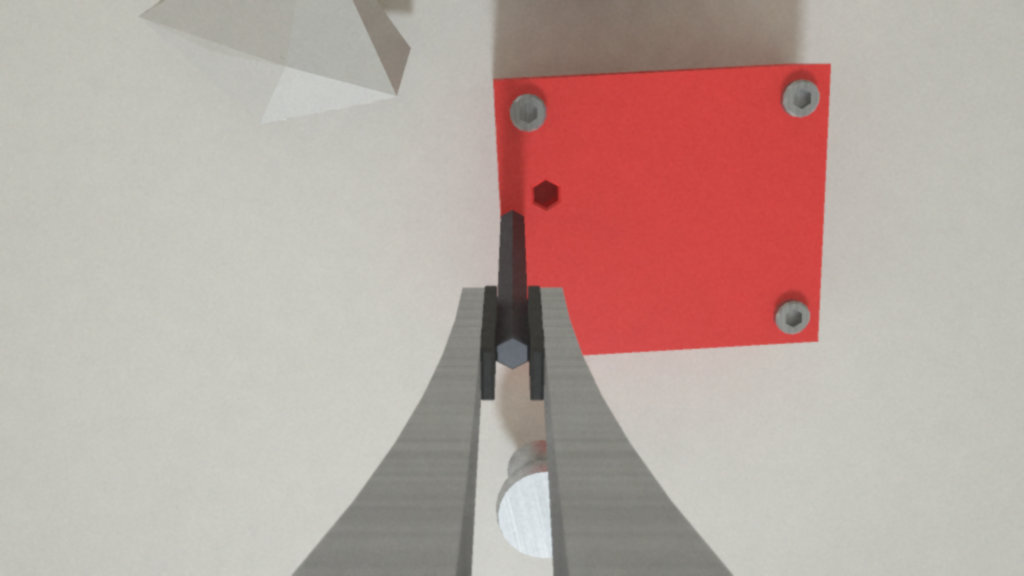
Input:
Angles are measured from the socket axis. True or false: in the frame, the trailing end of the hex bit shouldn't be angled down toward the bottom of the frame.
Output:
True
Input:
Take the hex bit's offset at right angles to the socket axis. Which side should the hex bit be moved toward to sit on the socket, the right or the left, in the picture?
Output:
right
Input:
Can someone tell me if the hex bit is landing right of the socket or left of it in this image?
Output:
It's landing left of it.
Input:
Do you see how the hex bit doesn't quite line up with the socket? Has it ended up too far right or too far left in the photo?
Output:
It's ended up too far left.
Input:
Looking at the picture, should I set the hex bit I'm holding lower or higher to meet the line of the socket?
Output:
higher
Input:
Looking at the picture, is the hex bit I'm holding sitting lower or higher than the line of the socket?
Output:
lower
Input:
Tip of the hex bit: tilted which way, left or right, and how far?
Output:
2° to the right
